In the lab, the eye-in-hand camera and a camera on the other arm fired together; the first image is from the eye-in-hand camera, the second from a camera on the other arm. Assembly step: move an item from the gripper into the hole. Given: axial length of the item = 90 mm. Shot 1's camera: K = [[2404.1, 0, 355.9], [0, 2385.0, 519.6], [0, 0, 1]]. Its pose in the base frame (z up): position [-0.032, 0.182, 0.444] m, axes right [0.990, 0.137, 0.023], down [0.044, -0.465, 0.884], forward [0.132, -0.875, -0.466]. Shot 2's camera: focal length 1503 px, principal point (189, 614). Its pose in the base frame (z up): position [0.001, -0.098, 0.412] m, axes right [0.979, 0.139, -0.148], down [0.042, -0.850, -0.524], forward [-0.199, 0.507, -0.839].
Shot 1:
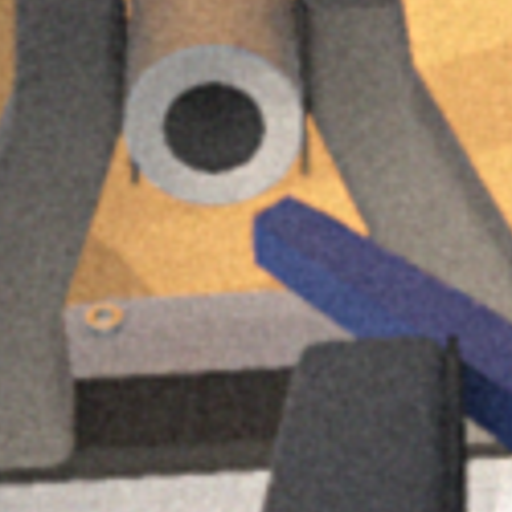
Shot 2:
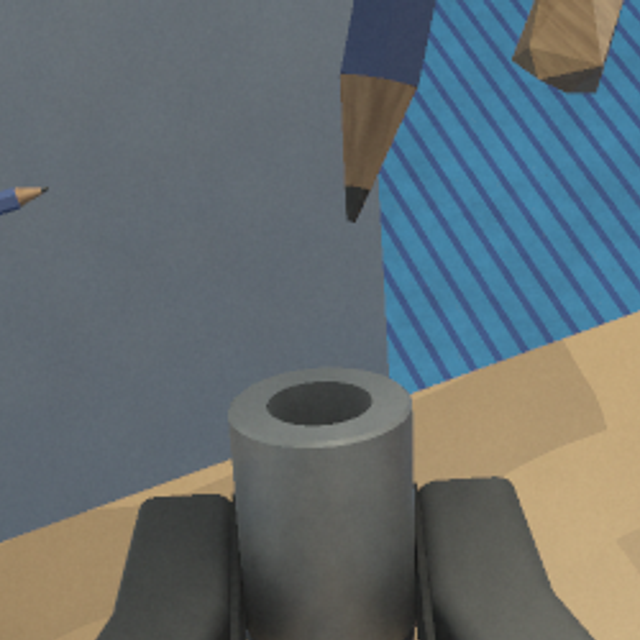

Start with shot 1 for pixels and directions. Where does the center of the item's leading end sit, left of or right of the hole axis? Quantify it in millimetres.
right, 4 mm
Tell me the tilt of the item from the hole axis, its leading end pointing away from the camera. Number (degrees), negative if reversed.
19
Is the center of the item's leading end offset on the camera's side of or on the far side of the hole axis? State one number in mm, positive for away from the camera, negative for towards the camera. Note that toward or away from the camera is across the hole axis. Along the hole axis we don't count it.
0
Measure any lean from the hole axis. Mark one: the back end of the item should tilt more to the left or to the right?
left
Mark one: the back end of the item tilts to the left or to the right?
right
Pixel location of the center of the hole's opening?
(214, 128)
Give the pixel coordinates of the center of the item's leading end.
(255, 215)
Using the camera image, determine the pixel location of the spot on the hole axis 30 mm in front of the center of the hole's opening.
(217, 285)
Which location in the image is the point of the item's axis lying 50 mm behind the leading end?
(427, 327)
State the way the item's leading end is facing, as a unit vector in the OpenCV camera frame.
[-0.29, -0.28, 0.91]
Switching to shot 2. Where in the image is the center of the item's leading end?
(351, 221)
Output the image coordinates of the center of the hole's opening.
(319, 403)
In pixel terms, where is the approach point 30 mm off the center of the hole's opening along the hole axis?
(302, 77)
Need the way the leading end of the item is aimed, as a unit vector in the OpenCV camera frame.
[-0.17, 0.95, 0.25]
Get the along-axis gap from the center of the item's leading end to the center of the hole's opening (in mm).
17 mm
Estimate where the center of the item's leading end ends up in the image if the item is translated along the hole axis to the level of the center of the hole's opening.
(357, 401)
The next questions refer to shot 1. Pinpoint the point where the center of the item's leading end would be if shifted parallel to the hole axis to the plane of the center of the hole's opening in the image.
(251, 129)
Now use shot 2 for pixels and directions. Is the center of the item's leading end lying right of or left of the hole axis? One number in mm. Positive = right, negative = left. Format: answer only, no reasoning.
4
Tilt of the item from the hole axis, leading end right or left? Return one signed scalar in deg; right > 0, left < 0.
-14
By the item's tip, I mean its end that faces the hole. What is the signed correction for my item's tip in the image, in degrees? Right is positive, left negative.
14°
